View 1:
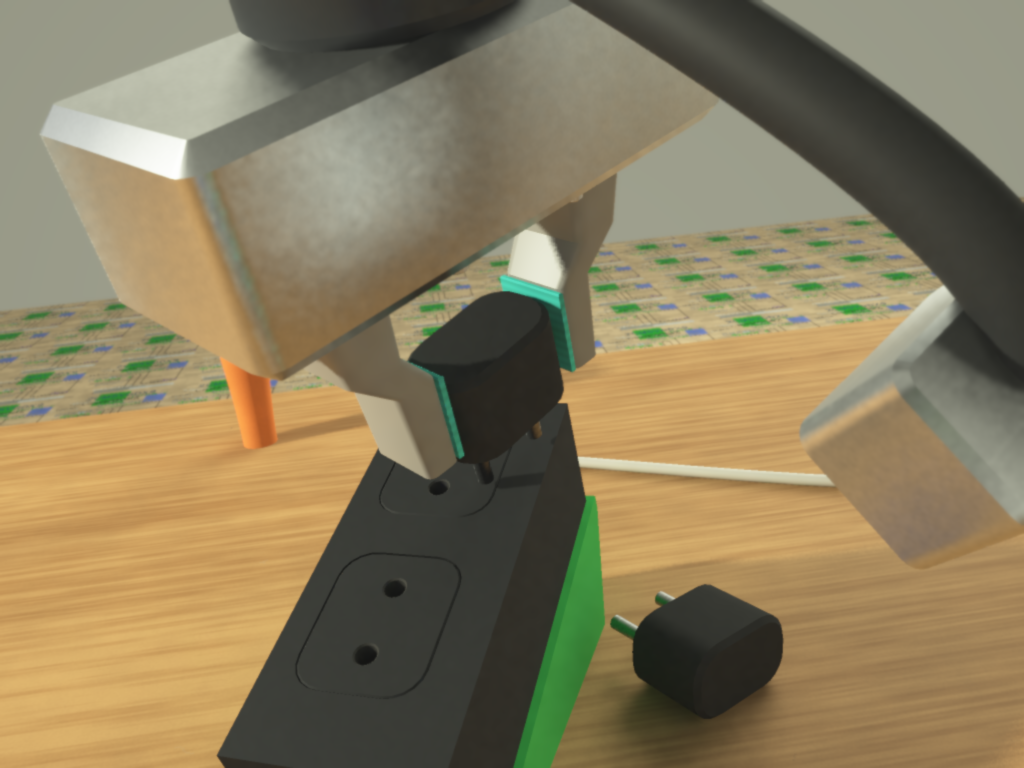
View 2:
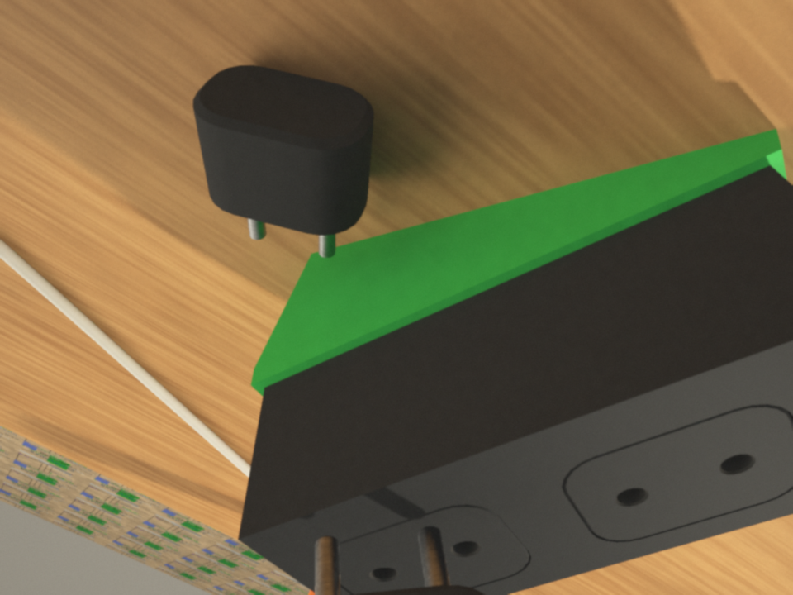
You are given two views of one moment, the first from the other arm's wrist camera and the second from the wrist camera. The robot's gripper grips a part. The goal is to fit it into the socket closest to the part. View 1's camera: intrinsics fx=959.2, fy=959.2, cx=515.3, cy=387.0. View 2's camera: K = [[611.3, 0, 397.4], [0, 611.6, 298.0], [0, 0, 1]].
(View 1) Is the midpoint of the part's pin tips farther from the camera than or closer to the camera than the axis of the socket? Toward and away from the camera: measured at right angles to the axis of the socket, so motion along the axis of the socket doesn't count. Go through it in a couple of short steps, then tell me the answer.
View 1: tip at (510, 456), socket at (449, 462)
View 2: tip at (378, 536), socket at (424, 562)
Let g be the gap along the axis, d the offset away from view 1's camera, and s the offset to the right in view 1
s ≈ 16.3 mm
In view 1 it looks -3.4 mm out along the axis: 0.76 g + 0.65 d - 0.03 s = -3.4
In view 2 it looks -8.1 mm across the axis (right is positive): -0.61 d - 0.79 s = -8.1
Solving: g = 2.9 mm, d = -7.8 mm
=> Closer
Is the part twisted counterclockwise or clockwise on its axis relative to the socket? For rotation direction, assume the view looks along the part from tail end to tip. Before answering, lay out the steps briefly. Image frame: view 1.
Across its tip, its midline runs from (480, 484) to (539, 430)
Matched to the socket, that would run from (500, 490) to (520, 425)
So it's rolled about 29° clockwise
=> Clockwise
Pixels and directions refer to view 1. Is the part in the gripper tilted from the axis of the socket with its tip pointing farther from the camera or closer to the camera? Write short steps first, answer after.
If it were straight, the part would be seen about 49° from end-on
It's seen about 44° from end-on
Its tail end leans 49 - 44 = 5° closer to the camera, so its tip points farther from the camera
=> Farther
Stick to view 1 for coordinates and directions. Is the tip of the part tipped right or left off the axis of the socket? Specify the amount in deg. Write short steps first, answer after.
Tip at (510, 456)
30 mm back along its center line: (487, 374)
If it were straight, that would be at (488, 367)
The difference has a component of 2.9 px left
At about 4.08 px/mm, that's 2.9 / 4.08 = 0.7 mm
Its tail end leans asin(0.7 / 30) = 1° that way, so its tip points right
=> Right, 1°
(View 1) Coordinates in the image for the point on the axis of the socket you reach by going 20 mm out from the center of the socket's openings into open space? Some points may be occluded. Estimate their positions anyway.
(432, 406)
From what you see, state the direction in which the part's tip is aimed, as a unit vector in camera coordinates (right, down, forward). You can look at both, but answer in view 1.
[0.19, 0.72, 0.67]
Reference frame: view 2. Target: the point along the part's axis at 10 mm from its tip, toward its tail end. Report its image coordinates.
(382, 588)
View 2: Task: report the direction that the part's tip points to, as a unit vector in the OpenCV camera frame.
[-0.10, -0.59, 0.80]
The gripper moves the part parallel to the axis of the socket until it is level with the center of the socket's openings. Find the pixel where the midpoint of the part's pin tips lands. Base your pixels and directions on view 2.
(378, 522)
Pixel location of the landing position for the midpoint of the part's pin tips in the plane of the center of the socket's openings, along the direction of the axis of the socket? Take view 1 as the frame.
(512, 464)
